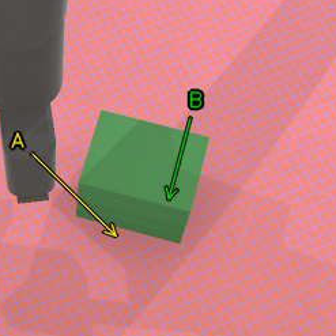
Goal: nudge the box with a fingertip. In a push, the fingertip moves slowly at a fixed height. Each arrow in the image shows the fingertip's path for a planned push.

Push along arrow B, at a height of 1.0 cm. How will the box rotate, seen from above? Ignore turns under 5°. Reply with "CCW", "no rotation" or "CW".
CW
